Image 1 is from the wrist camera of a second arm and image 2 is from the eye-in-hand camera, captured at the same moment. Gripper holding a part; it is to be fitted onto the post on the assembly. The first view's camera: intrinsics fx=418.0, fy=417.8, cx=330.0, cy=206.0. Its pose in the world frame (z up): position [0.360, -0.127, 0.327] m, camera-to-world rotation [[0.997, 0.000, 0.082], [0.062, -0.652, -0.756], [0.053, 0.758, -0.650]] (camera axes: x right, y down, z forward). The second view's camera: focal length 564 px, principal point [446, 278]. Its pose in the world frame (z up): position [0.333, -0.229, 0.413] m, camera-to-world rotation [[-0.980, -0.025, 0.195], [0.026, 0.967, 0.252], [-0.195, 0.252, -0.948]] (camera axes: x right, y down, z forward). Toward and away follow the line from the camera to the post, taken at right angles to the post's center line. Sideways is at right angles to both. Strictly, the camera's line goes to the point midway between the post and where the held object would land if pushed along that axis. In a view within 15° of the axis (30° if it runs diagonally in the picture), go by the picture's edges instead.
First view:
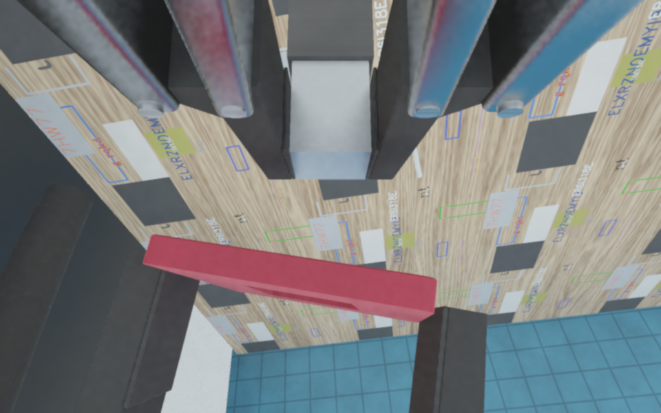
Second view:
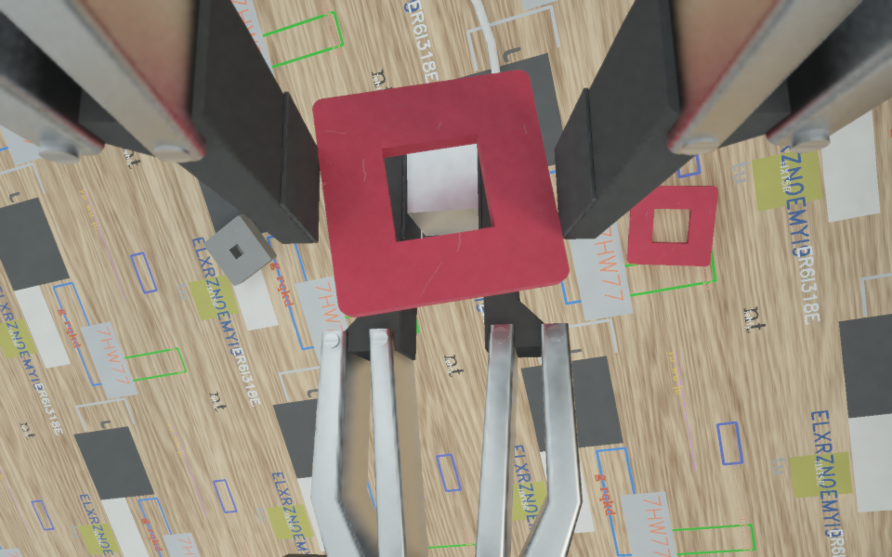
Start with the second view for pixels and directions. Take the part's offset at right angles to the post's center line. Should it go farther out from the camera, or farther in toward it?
Farther out from the camera, 18.8 mm.

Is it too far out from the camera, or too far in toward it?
Too far in toward the camera, 18.8 mm.

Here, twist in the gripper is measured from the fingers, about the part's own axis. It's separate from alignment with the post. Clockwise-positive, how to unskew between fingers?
+8°

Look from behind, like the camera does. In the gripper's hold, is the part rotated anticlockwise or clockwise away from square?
It's rotated anticlockwise by 8 degrees.

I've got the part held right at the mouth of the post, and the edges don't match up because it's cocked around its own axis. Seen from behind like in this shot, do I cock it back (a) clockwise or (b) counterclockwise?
a

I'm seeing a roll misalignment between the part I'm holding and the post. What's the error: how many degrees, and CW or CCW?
8° CCW
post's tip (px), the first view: [330, 166]
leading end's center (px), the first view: [311, 274]
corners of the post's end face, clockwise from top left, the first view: [289, 151], [371, 151], [364, 179], [296, 179]
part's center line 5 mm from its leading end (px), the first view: [307, 295]
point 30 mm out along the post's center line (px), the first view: [330, 264]
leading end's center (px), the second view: [437, 194]
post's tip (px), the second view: [442, 176]
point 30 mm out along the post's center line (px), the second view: [422, 136]
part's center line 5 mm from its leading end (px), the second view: [437, 188]
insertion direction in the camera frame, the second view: [0.17, 0.18, 0.97]
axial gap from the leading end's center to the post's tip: 35.1 mm
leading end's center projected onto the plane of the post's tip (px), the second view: [458, 231]
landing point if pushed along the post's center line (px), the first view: [312, 141]
